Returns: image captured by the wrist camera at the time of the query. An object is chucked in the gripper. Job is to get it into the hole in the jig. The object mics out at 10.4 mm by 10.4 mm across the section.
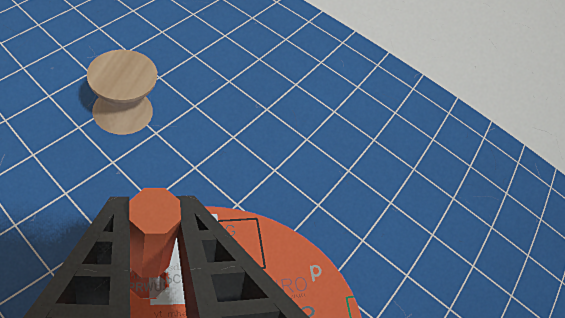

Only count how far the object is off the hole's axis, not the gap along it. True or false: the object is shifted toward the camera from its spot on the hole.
False
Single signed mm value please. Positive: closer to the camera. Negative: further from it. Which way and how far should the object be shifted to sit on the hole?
1.6
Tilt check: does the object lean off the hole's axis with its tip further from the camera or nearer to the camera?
further
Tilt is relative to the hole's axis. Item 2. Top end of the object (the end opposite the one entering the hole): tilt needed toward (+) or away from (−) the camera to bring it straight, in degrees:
-4°
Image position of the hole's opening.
(147, 279)
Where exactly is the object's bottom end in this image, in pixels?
(149, 259)
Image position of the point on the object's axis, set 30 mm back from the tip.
(154, 216)
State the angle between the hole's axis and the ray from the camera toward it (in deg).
20°
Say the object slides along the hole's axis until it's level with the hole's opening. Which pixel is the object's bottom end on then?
(147, 274)
